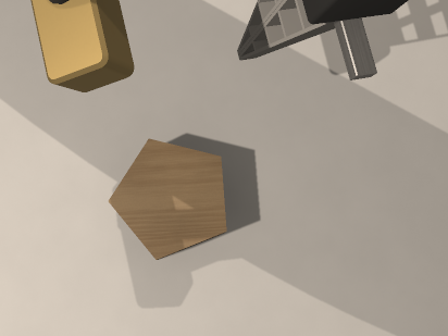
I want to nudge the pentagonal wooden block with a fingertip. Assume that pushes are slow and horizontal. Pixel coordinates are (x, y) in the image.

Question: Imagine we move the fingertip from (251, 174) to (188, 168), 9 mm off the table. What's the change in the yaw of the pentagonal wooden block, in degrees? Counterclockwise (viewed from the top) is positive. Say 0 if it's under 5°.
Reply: 24
